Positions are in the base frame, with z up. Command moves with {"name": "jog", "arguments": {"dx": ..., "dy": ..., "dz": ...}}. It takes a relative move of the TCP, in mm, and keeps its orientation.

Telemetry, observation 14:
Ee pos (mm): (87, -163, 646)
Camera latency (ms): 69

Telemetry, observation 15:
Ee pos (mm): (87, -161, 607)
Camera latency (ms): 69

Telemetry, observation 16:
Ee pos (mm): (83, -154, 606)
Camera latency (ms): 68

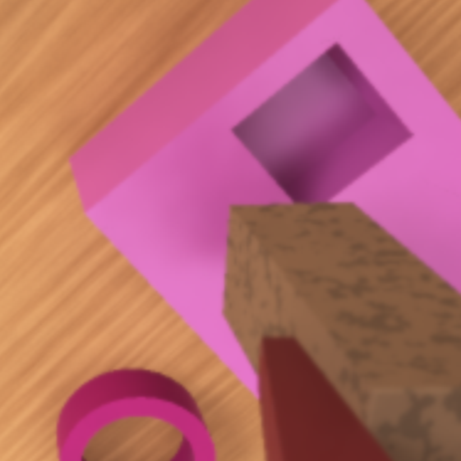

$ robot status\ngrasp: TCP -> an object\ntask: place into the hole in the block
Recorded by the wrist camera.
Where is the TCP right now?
(83, -154, 606)
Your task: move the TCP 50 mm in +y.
{"name": "jog", "arguments": {"dx": 0, "dy": 50, "dz": 0}}
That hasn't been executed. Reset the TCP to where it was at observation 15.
{"name": "jog", "arguments": {"dx": 4, "dy": -7, "dz": 1}}
